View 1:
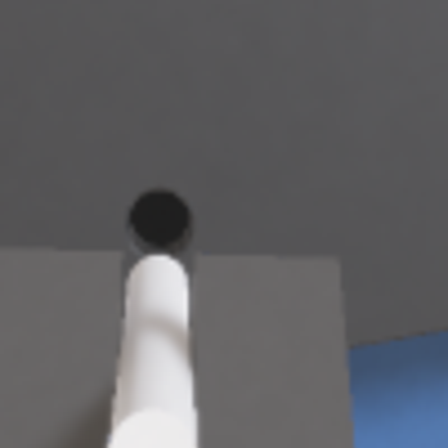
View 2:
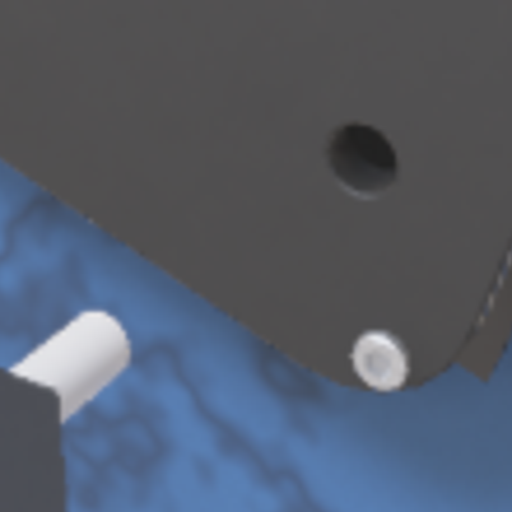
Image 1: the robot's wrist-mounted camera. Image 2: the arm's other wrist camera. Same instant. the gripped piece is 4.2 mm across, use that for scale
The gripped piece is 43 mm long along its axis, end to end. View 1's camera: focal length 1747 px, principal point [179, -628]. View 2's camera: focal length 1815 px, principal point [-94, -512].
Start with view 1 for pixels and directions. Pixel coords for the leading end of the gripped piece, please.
[157, 288]
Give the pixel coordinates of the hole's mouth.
[159, 225]
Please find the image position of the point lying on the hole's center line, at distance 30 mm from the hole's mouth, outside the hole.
[159, 309]
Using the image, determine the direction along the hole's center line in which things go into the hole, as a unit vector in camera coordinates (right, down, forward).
[-0.01, 0.26, 0.97]
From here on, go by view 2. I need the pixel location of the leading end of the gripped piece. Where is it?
[101, 343]
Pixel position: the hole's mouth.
[361, 160]
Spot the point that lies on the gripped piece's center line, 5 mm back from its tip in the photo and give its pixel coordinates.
[62, 375]
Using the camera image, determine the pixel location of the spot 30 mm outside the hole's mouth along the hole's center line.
[221, 313]
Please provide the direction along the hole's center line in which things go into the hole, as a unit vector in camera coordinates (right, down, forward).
[0.54, -0.05, 0.84]
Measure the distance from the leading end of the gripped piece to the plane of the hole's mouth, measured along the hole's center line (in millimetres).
41
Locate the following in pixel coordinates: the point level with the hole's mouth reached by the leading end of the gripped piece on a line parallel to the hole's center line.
[320, 128]
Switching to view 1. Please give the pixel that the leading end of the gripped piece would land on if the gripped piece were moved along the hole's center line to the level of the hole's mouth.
[158, 177]
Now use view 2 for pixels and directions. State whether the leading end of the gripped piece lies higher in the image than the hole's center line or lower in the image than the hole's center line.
higher
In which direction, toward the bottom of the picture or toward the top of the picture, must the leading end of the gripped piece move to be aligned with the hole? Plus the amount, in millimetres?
2 mm down
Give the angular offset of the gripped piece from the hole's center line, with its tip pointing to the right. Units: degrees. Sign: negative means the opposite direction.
3
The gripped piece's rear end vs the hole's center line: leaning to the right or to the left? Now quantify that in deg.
3° left
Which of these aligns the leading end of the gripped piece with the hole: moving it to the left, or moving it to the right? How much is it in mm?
4 mm right
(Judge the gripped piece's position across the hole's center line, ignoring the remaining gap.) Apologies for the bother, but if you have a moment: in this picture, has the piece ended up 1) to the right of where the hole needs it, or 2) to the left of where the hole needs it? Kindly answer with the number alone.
2
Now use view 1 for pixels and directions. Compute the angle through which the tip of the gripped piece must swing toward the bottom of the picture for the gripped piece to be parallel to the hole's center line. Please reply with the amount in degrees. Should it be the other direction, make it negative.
-3
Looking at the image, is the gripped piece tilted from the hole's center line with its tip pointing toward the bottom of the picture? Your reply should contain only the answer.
yes
